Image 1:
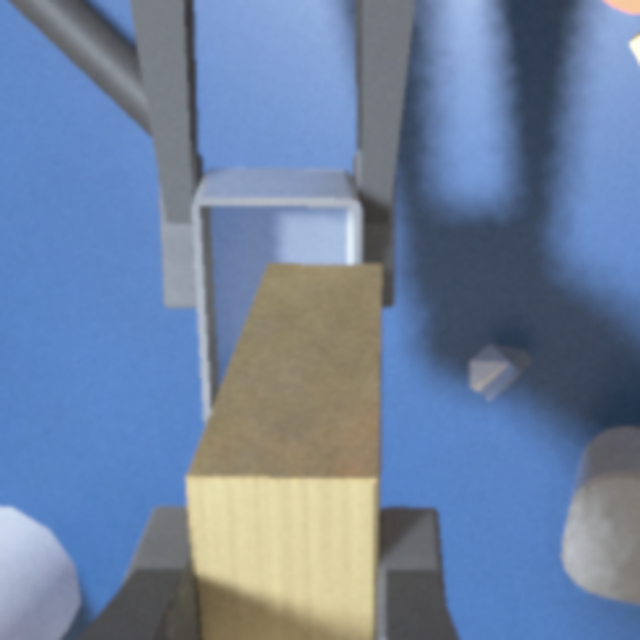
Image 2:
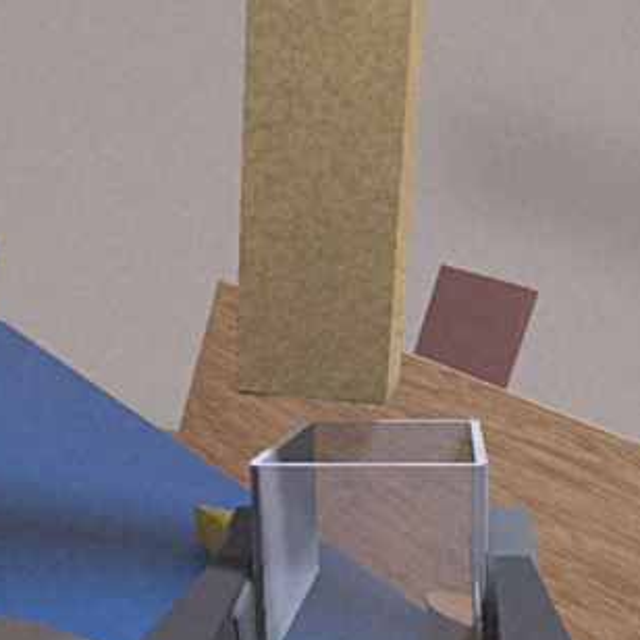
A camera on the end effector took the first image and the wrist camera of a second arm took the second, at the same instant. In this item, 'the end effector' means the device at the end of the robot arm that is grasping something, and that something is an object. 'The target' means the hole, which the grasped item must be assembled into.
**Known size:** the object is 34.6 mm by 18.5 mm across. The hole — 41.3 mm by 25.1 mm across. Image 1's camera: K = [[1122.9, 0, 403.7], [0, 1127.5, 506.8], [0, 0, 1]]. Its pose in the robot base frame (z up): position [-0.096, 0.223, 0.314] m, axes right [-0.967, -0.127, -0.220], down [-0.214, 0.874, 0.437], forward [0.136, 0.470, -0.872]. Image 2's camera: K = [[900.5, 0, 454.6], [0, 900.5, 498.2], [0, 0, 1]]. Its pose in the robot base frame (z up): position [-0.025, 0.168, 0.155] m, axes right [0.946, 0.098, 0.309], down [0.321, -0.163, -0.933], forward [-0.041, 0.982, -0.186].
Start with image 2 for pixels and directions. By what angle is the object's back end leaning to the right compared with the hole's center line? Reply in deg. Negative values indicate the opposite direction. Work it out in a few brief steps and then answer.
Tip at [328, 387]
30 mm back along its center line: [339, 164]
If it were straight, that would be at [321, 163]
The difference has a component of 17.9 px to the right
At about 7.52 px/mm, that's 17.9 / 7.52 = 2.4 mm
Its back end leans asin(2.4 / 30) = 5° that way, so its tip points to the left
Answer: 5
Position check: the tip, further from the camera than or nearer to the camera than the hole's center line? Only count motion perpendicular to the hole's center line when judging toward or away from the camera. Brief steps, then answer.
Image 2: tip at [328, 387], hole at [381, 438]
Image 1: tip at [327, 364], hole at [280, 328]
Let g be the gap along the axis, d the offset away from image 2's camera, and s the offset to the right in image 2
s ≈ -7.3 mm
In image 2 it looks 7.3 mm out along the axis: 0.99 g + 0.14 d = 7.3
In image 1 it looks 5.8 mm out along the axis: 0.3 g + 0.94 d + 0.15 s = 5.8
Solving: g = 6.6 mm, d = 5.2 mm
Answer: Further
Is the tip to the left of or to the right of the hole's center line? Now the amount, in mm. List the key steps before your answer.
Tip at [328, 387], hole at [381, 438]
Gap along the axis ≈ 6.6 mm
Pushed straight in, it lands at [329, 434]
Its miss has a component of 52.4 px to the left
Scale that way ≈ 7.18 px/mm
Offset = 52.4 / 7.18 = 7.3 mm
Answer: Left, 7.3 mm
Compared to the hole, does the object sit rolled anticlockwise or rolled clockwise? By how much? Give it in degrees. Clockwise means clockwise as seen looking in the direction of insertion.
Anticlockwise, 1 degree
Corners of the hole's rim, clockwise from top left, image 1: [199, 205], [353, 206], [352, 438], [212, 440]
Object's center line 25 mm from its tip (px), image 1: [318, 420]
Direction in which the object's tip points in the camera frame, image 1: [-0.01, -0.45, 0.90]
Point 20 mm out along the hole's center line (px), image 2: [379, 289]
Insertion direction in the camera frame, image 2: [0.00, 0.98, 0.20]
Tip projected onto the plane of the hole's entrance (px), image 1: [325, 352]
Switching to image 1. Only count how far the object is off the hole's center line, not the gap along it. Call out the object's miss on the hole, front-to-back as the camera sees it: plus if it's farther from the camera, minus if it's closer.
+4.5 mm
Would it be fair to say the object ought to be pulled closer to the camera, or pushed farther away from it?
pulled
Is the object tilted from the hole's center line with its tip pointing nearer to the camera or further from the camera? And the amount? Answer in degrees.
0 degrees
